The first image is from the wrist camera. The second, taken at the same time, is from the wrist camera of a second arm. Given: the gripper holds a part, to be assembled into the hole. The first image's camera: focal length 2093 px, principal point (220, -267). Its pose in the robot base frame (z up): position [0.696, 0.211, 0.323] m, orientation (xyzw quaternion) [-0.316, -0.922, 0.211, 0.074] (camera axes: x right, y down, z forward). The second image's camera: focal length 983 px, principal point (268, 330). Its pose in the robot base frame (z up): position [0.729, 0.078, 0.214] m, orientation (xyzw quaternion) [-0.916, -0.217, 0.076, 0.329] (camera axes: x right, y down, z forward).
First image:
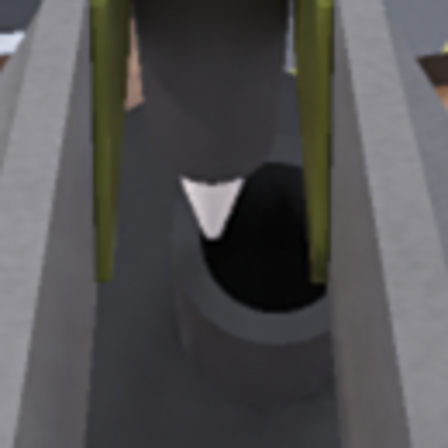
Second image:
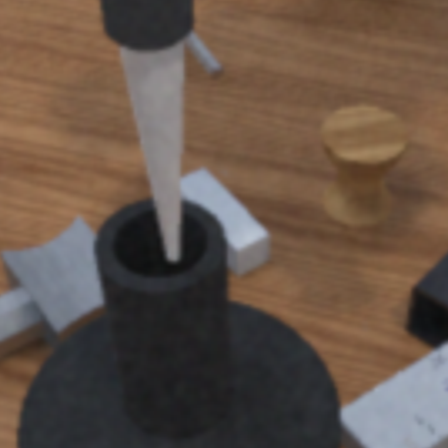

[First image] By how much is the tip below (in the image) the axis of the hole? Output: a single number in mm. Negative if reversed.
0
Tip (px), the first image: (212, 229)
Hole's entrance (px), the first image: (275, 237)
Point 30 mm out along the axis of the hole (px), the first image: (284, 168)
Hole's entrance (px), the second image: (160, 242)
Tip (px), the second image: (173, 257)
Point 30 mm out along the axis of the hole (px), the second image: (143, 99)
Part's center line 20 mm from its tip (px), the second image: (163, 164)
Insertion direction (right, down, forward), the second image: [0.00, 0.64, 0.77]
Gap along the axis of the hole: 3 mm
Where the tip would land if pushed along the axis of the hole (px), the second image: (174, 269)
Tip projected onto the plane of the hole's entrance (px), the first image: (212, 235)
